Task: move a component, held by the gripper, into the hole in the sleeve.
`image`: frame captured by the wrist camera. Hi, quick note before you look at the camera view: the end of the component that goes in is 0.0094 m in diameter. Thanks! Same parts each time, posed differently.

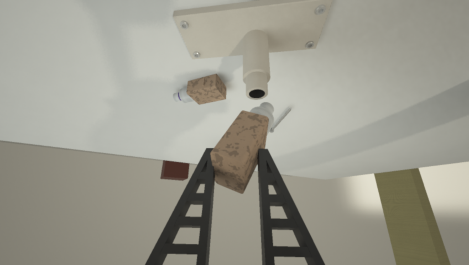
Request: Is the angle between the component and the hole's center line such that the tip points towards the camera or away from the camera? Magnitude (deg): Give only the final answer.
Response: Away, 28°

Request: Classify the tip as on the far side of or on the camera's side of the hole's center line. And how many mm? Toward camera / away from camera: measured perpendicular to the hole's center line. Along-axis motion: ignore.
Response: Far side, 5 mm

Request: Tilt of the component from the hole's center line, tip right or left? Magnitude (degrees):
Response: Right, 20°

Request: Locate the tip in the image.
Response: (266, 108)

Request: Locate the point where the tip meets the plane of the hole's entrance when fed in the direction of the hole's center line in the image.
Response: (266, 97)

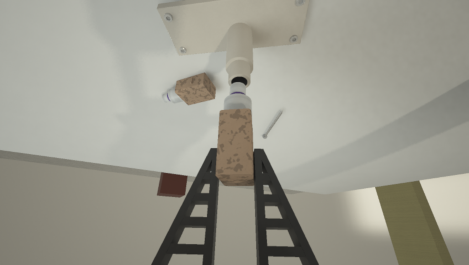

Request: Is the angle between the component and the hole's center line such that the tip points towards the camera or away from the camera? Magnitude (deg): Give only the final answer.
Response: 0°

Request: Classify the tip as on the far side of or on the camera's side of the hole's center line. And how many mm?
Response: Camera's side, 2 mm

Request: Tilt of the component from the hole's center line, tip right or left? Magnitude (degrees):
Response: 0°

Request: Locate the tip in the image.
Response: (237, 87)

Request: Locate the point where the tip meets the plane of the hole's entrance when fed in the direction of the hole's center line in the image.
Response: (238, 79)

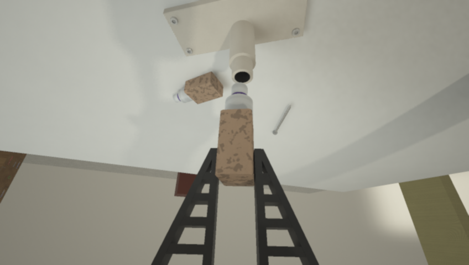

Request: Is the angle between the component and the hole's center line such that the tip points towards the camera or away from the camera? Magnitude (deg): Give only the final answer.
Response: 0°

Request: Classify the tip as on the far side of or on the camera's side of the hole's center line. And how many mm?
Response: Camera's side, 4 mm

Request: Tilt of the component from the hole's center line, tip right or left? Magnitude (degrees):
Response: Right, 1°

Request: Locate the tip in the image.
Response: (239, 87)

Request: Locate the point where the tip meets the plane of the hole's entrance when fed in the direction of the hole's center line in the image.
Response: (239, 72)

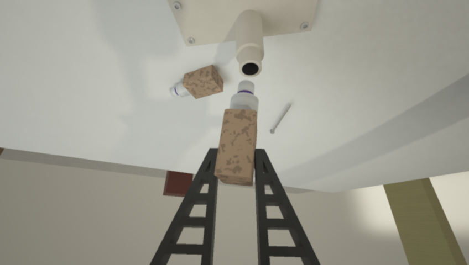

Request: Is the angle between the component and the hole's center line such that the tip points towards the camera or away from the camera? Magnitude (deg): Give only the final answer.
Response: Towards, 3°

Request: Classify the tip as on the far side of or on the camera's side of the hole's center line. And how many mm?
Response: 0 mm

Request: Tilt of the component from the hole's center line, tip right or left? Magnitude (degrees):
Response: Right, 6°

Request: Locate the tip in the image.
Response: (246, 85)

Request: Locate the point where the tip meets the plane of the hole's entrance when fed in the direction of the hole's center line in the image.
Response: (246, 70)

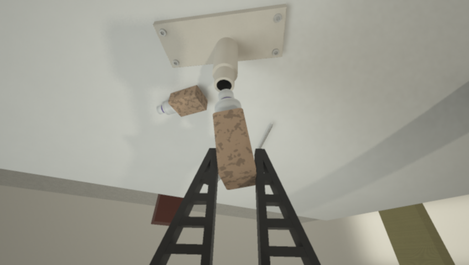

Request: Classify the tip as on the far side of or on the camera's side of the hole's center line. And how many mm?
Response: Camera's side, 4 mm

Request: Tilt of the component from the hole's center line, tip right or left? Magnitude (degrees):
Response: Left, 9°

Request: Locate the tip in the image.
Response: (225, 94)

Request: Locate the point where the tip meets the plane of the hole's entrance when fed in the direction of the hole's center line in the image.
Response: (226, 81)

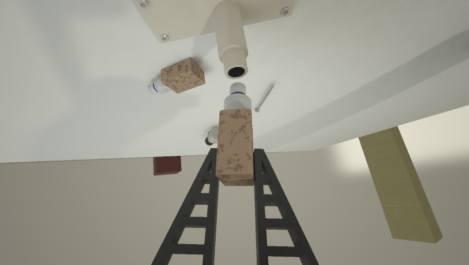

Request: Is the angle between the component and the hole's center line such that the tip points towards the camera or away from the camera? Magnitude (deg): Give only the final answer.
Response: Away, 11°

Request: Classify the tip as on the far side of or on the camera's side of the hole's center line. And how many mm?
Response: Far side, 3 mm

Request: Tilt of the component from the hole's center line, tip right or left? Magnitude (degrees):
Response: Right, 8°

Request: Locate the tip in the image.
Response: (237, 87)

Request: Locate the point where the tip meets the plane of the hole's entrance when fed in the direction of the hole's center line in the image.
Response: (235, 75)

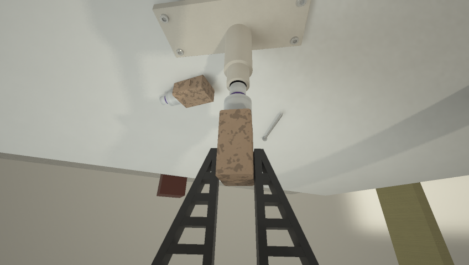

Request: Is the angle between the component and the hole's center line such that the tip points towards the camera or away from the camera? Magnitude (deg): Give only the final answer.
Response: 0°

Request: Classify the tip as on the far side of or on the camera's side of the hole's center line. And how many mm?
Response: 0 mm

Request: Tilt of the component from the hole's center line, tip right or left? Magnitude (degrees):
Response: 0°

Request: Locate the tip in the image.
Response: (237, 87)

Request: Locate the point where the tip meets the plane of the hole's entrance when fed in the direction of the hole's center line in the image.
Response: (238, 86)

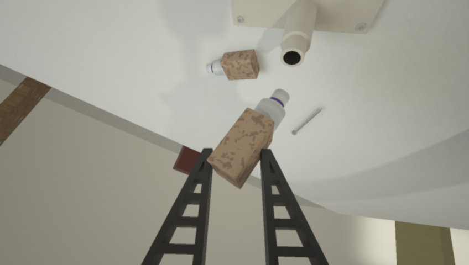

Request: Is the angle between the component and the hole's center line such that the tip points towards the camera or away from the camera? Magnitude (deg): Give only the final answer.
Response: 0°

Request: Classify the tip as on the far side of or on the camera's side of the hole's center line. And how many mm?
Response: Far side, 4 mm

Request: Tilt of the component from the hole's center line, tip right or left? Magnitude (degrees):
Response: Right, 18°

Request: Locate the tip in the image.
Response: (282, 94)

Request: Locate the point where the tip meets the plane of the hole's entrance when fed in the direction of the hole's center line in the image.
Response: (289, 63)
